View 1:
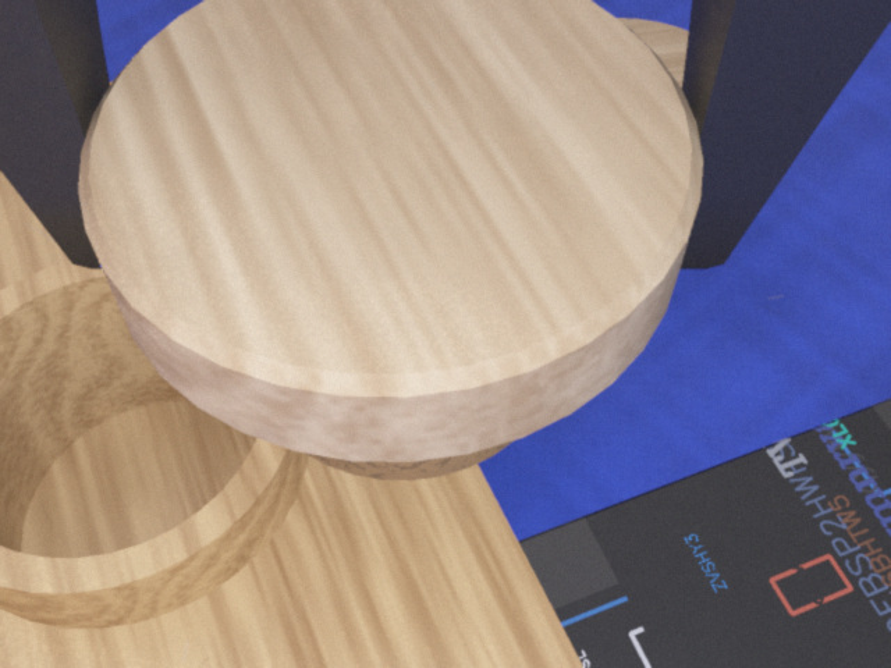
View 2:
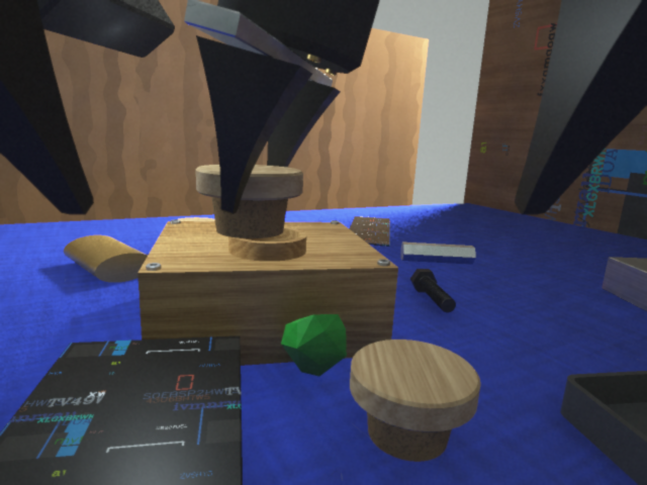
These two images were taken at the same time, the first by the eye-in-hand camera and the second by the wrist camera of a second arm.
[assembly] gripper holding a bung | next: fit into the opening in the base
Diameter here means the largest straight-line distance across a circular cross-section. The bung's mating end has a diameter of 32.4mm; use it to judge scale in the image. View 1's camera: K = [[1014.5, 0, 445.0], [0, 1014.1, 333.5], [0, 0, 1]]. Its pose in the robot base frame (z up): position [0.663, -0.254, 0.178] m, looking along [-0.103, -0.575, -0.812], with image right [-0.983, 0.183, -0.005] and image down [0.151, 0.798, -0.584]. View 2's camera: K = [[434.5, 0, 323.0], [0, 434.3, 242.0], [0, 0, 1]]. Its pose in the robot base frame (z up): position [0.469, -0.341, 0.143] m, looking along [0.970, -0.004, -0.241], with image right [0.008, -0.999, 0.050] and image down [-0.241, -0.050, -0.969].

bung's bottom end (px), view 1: [404, 342]
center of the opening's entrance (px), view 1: [101, 402]
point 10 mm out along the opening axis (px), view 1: [70, 345]
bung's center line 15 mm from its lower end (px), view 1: [398, 238]
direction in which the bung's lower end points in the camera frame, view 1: [0.00, 0.58, 0.81]
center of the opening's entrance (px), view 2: [268, 233]
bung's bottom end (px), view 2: [250, 230]
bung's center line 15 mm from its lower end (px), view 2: [250, 197]
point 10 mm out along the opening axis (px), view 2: [268, 214]
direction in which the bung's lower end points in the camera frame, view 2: [-0.05, 0.97, 0.25]
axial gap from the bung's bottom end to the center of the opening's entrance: 8 mm
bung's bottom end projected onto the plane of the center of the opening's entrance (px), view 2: [250, 248]
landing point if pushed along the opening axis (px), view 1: [407, 388]

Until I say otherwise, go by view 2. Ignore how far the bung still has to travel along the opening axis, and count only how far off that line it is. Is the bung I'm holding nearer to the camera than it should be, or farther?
It's nearer than it should be.

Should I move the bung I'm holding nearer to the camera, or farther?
I should move it farther.

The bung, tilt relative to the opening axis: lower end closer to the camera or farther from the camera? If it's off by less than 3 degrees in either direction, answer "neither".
neither

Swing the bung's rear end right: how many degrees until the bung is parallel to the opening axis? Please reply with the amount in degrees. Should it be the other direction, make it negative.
0

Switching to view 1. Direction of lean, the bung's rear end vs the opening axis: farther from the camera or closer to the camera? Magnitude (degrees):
0 degrees
